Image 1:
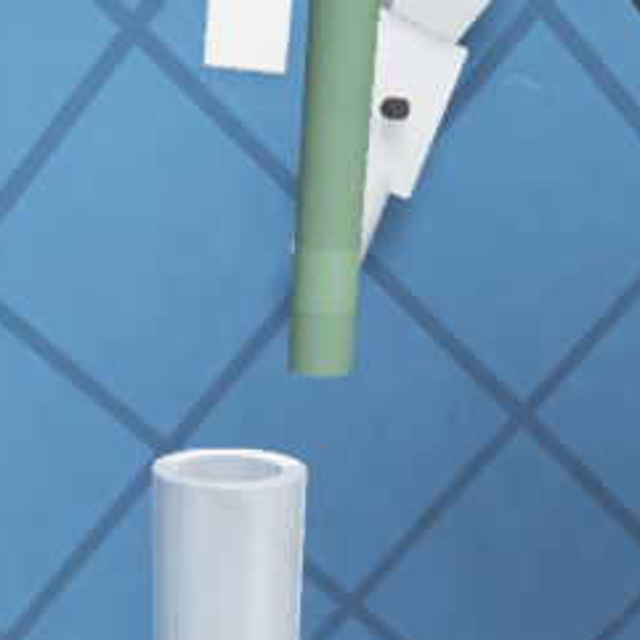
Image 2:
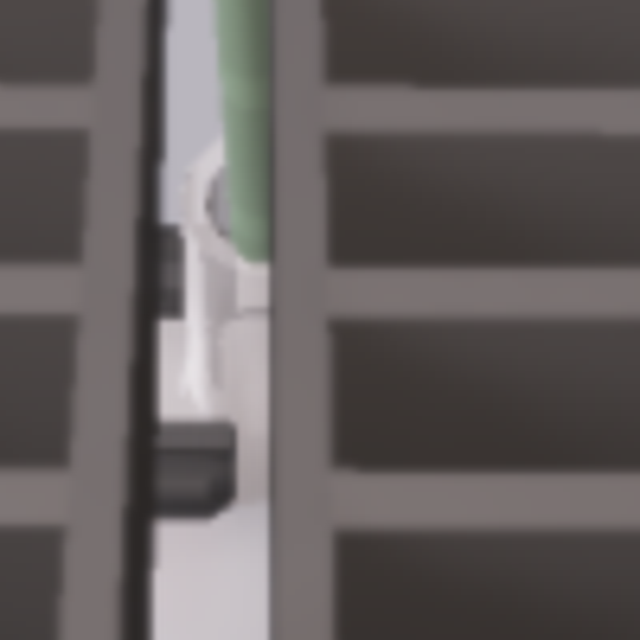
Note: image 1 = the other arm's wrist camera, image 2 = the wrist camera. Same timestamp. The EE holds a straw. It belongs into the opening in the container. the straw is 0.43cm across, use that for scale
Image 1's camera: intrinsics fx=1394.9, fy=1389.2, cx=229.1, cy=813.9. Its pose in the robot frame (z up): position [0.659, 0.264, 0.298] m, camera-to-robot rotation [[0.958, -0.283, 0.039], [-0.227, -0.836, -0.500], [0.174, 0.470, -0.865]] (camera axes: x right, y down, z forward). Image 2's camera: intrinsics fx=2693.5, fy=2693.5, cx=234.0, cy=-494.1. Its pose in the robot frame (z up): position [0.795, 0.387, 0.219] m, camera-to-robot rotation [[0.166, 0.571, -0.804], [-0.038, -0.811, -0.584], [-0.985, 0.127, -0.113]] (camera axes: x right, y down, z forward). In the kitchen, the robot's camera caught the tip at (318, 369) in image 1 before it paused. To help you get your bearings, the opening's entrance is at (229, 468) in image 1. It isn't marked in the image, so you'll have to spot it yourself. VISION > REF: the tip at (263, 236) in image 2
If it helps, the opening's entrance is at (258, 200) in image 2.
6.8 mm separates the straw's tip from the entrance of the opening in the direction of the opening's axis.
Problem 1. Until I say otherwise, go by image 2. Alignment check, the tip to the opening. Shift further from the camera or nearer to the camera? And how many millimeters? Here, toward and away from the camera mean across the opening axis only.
Further, 5.9 mm
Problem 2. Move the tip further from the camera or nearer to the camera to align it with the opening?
Further
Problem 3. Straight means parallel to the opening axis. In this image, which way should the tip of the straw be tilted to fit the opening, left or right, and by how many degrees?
Left, 2 degrees
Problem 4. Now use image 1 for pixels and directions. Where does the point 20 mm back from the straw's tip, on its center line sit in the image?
(342, 32)
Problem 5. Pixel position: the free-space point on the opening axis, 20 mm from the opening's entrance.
(236, 153)
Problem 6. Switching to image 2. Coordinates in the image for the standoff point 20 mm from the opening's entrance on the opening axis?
(260, 64)
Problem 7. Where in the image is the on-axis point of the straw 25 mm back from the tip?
(253, 64)
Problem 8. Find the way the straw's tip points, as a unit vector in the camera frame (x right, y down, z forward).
[0.03, 0.63, 0.78]
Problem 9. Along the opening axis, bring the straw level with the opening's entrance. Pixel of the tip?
(262, 278)
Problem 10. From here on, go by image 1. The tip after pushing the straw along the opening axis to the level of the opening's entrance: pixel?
(313, 468)
